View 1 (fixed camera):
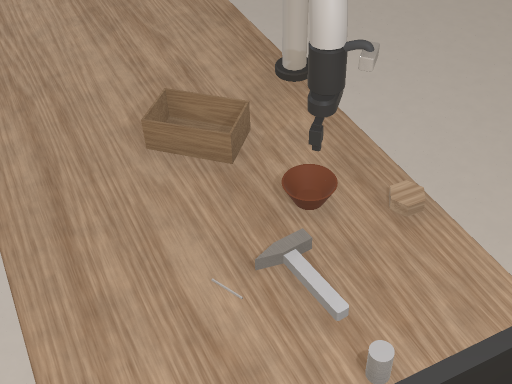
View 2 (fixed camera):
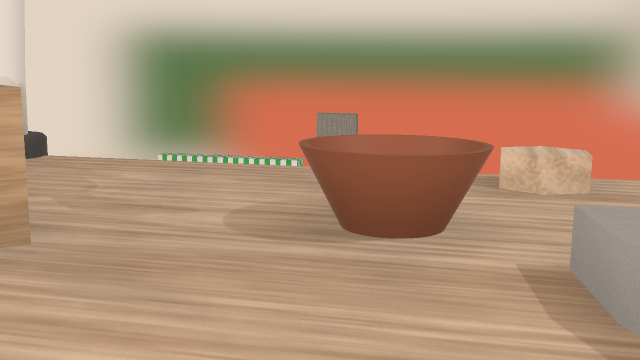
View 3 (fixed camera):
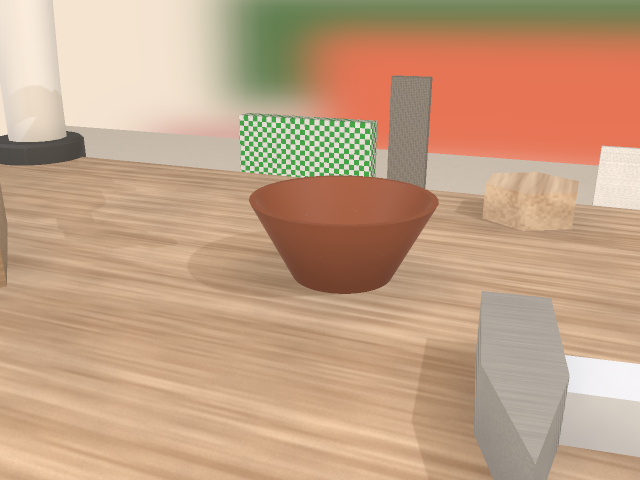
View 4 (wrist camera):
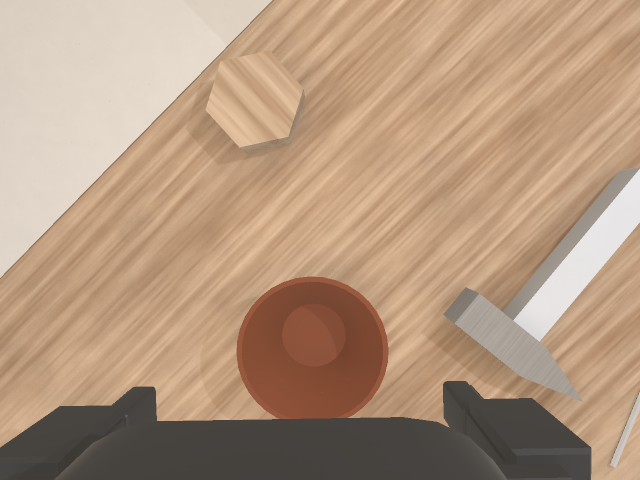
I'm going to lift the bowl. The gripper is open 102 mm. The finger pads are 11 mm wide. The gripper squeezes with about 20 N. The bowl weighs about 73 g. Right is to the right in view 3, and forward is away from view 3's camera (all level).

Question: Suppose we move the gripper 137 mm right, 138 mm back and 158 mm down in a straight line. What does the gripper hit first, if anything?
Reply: The hammer
